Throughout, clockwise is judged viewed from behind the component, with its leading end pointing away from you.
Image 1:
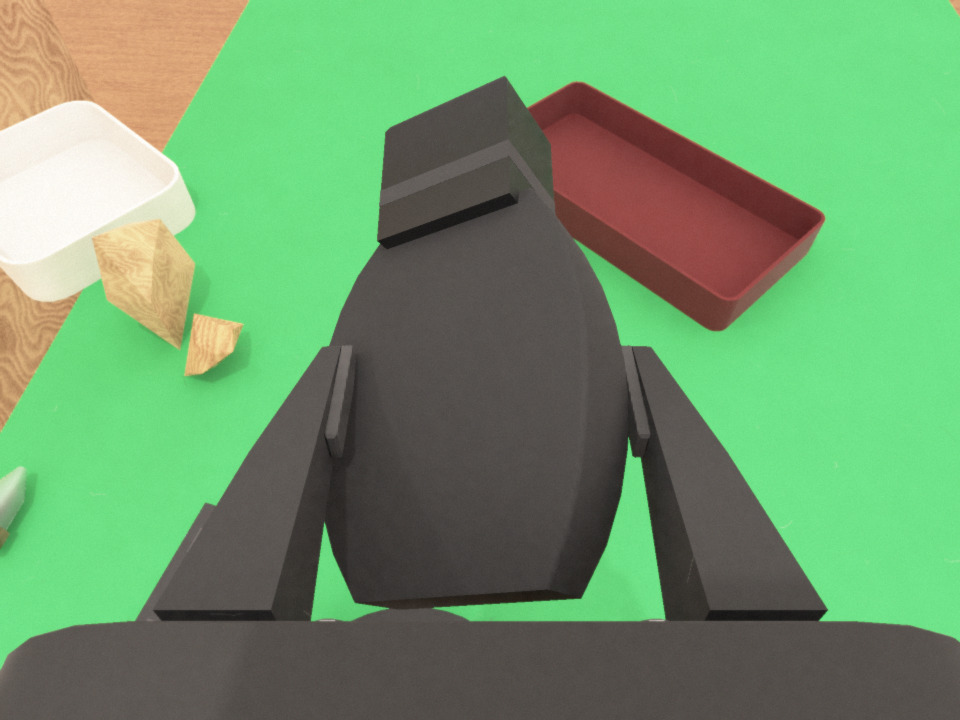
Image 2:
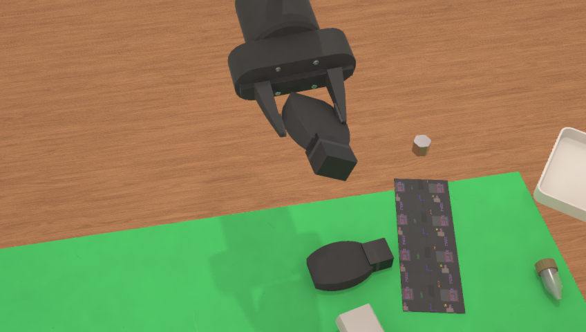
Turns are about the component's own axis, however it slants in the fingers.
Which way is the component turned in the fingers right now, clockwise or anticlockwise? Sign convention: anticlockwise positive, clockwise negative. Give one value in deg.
29.6
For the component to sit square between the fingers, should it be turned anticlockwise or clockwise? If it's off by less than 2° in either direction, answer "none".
clockwise
